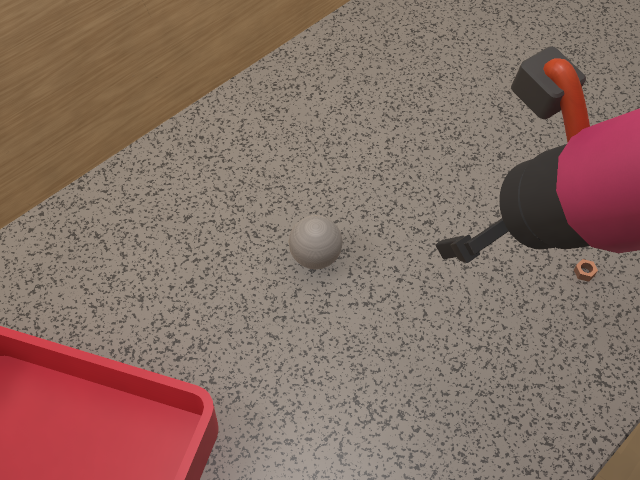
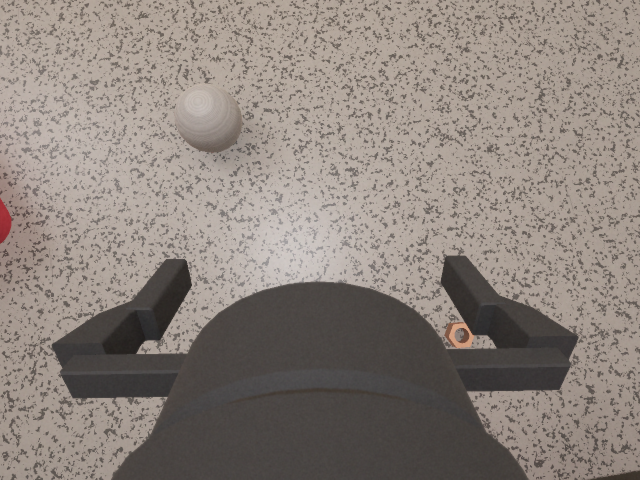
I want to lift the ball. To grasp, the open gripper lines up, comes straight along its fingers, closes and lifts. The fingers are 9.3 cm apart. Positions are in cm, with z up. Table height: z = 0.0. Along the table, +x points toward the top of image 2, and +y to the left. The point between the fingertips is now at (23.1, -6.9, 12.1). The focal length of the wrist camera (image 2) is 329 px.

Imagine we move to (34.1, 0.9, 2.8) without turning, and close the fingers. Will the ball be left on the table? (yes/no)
no

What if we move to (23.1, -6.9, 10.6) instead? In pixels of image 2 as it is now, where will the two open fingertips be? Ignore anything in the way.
(203, 274) and (428, 271)

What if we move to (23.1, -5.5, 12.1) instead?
(150, 272) and (403, 269)
